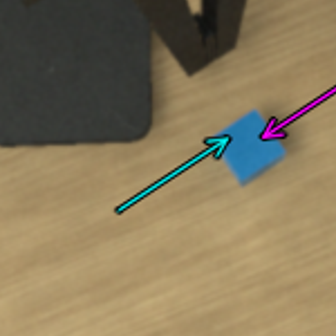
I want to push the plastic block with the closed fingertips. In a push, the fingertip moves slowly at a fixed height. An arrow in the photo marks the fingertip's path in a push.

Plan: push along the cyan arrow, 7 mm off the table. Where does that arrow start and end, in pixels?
From [118, 210] to [226, 139]

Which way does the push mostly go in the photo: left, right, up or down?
right

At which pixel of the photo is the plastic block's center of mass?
[248, 148]

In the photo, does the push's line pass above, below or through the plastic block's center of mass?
Above it

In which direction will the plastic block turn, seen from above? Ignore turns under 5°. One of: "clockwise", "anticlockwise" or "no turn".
clockwise
